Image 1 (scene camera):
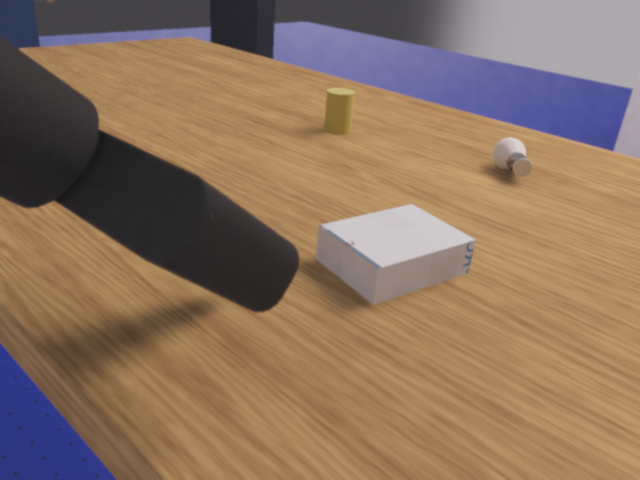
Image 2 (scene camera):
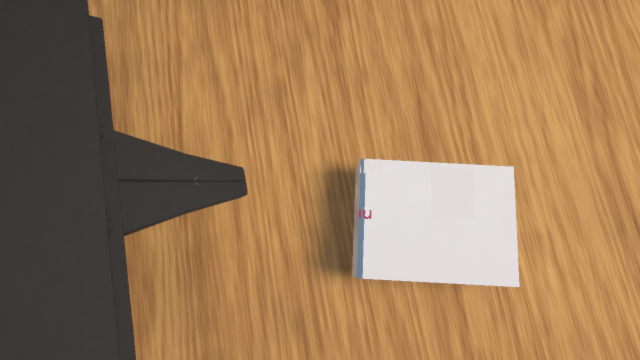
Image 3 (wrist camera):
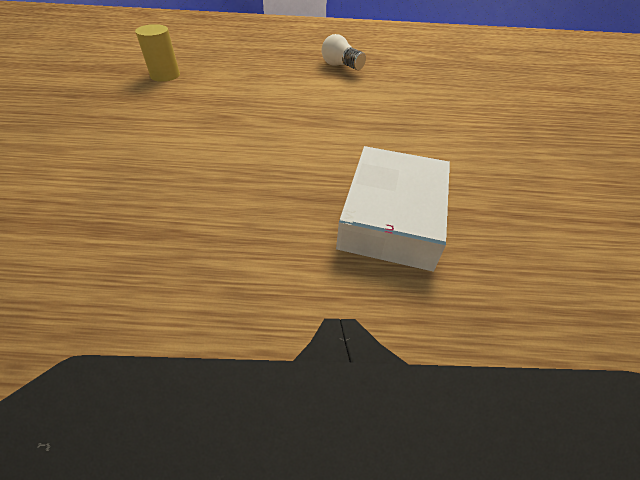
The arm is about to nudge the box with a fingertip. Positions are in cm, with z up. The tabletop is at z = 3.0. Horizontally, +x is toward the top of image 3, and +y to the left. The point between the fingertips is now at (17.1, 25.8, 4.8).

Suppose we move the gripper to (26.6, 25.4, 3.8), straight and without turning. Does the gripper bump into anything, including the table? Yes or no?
Yes

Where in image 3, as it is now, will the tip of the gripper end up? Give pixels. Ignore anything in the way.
(338, 195)

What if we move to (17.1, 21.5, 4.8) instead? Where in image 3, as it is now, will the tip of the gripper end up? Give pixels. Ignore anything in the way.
(439, 326)

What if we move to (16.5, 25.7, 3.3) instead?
(338, 351)

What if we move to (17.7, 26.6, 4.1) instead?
(319, 318)

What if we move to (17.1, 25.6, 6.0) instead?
(345, 311)

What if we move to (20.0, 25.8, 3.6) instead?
(335, 283)
